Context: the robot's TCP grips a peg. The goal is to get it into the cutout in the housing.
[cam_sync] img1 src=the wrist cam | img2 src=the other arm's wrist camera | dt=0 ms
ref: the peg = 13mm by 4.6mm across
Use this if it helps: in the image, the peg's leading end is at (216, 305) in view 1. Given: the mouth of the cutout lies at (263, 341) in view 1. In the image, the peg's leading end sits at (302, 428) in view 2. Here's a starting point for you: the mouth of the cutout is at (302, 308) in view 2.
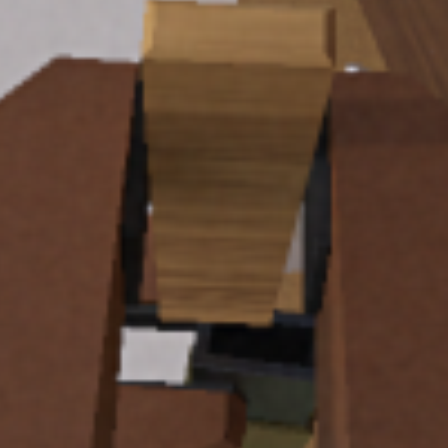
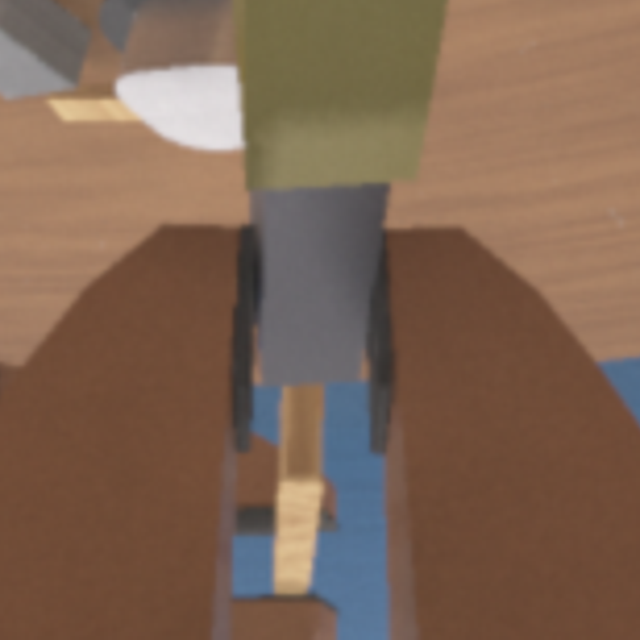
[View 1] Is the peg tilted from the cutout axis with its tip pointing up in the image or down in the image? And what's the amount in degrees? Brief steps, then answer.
Tip at (216, 305)
50 mm back along its center line: (226, 188)
If it were straight, that would be at (226, 188)
The difference has a component of 0.0 px down in the image
At about 10.22 px/mm, that's 0.0 / 10.22 = 0.0 mm
Its tail end leans asin(0.0 / 50) = 0° that way
So: 0°

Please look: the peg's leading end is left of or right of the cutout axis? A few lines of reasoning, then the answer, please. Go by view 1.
Tip at (216, 305), cutout at (263, 341)
Gap along the axis ≈ 18.6 mm
Pushed straight in, it lands at (213, 334)
Its miss has a component of 50.2 px left
Scale that way ≈ 7.67 px/mm
Offset = 50.2 / 7.67 = 6.5 mm
So: left

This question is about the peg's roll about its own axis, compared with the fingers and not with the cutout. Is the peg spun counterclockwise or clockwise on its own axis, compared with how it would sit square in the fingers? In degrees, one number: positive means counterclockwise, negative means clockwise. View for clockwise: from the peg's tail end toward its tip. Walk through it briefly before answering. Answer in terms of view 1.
Across its tip, its midline runs from (167, 302) to (264, 307)
Square in the fingers, that would run from (167, 302) to (264, 307)
So it's rolled about 0°
So: 0

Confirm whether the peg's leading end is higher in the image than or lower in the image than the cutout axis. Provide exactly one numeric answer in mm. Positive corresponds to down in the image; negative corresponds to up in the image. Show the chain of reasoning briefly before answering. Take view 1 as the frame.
Tip at (216, 305), cutout at (263, 341)
Gap along the axis ≈ 18.6 mm
Pushed straight in, it lands at (213, 334)
Its miss has a component of 5.9 px up in the image
Scale that way ≈ 7.03 px/mm
Offset = 5.9 / 7.03 = 0.8 mm
So: -0.8

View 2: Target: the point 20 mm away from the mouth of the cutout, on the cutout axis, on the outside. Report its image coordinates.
(297, 381)

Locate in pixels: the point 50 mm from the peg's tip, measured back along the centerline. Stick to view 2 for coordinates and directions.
(292, 546)

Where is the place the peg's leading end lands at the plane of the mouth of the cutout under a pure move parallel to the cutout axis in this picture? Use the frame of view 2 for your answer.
(307, 365)
